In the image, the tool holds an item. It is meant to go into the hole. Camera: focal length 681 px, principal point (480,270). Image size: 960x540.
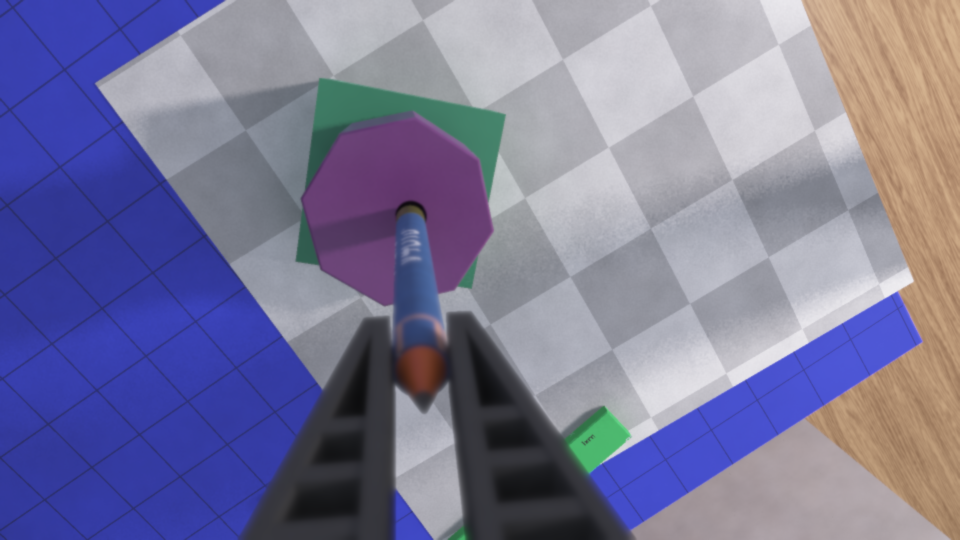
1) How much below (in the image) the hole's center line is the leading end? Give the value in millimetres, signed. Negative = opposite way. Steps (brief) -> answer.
Leading end at (410,218), hole at (410,216)
Gap along the axis ≈ 1.2 mm
Pushed straight in, it lands at (410,218)
Its miss has a component of 1.9 px down in the image
Scale that way ≈ 3.14 px/mm
Offset = 1.9 / 3.14 = 0.6 mm
Answer: 0.6
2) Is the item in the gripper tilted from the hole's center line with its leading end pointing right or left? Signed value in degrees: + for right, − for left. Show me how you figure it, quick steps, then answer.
Leading end at (410,218)
50 mm back along its center line: (413,258)
If it were straight, that would be at (413,258)
The difference has a component of 0.0 px left
At about 4.15 px/mm, that's 0.0 / 4.15 = 0.0 mm
Its rear end leans asin(0.0 / 50) = 0° that way
Answer: 0
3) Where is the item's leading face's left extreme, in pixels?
(399,219)
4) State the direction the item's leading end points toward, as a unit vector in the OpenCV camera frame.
[-0.11, -0.26, 0.96]
